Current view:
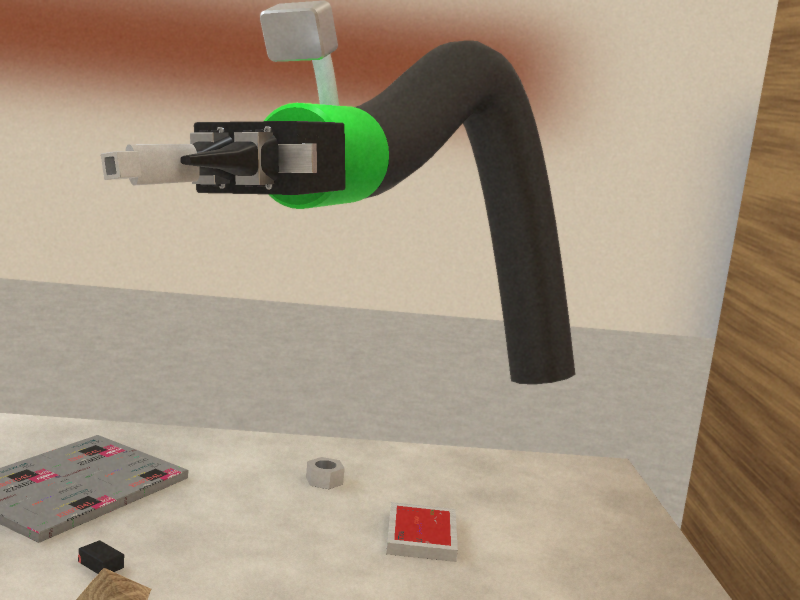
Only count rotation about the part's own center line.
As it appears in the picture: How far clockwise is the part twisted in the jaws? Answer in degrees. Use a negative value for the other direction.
-7

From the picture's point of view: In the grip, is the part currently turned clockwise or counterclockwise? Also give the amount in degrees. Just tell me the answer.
counterclockwise, 7°

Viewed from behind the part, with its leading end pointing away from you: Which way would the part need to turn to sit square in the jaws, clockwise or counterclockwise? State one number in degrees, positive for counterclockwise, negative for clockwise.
7
